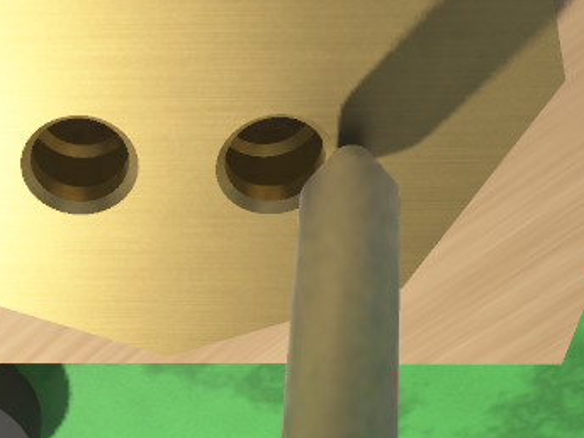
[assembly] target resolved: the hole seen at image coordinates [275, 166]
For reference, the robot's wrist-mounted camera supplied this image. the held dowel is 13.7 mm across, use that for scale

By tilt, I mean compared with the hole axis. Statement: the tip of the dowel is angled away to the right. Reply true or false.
true
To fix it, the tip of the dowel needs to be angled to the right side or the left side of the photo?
It needs to be angled to the left side.
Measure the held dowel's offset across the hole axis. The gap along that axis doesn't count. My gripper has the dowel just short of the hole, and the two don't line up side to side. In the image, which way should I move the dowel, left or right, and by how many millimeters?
Left, 10.6 mm
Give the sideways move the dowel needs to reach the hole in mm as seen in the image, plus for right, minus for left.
-10.6 mm
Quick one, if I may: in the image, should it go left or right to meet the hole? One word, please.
left
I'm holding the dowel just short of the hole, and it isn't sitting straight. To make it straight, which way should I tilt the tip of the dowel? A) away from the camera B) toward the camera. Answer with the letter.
A
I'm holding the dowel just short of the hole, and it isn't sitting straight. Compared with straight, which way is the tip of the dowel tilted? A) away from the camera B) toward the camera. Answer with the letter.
B
